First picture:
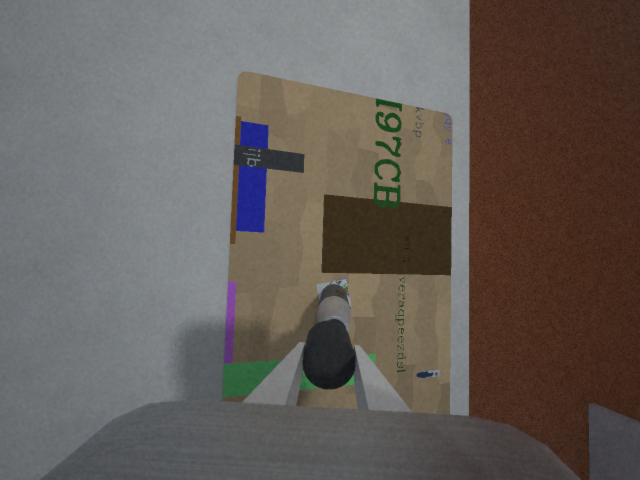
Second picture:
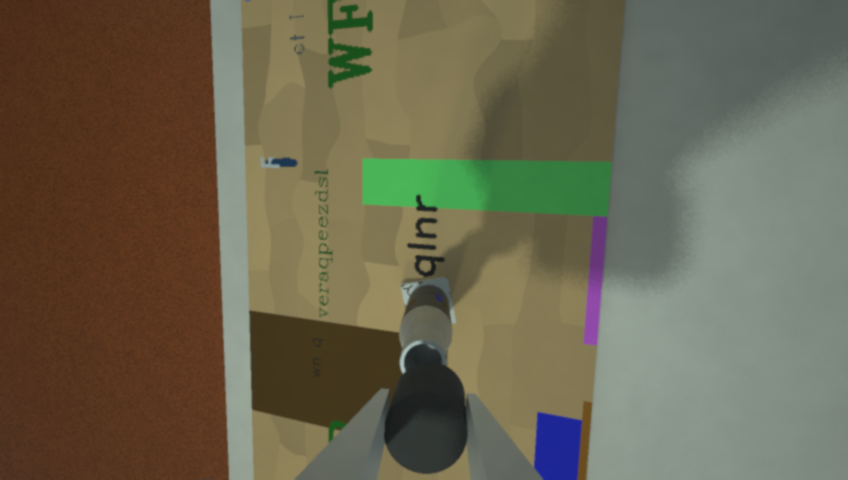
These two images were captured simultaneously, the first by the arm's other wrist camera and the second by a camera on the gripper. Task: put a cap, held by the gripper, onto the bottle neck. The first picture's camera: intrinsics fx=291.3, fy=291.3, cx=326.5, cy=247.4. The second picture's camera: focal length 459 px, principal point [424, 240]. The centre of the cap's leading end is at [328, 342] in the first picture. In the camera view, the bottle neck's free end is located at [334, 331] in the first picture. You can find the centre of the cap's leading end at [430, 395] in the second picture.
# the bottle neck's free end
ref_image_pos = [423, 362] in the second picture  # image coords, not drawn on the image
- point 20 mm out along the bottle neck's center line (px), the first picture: [334, 343]
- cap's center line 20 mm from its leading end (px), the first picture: [329, 359]
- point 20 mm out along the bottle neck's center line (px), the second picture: [421, 383]
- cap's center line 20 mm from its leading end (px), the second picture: [426, 425]
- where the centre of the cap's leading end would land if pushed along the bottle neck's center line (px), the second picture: [430, 368]
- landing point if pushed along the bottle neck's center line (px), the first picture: [329, 327]
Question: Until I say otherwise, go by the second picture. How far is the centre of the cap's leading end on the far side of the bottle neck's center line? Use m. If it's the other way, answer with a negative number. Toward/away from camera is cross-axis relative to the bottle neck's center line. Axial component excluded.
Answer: 0.002
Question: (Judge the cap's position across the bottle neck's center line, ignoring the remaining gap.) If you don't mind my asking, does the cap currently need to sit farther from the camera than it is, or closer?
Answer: closer
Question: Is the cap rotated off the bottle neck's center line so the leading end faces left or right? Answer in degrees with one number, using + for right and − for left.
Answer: 2
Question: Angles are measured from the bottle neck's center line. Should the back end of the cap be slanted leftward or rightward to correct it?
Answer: It should be slanted rightward.
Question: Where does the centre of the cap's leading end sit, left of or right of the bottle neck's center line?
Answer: right
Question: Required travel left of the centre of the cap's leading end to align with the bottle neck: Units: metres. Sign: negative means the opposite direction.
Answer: 0.003
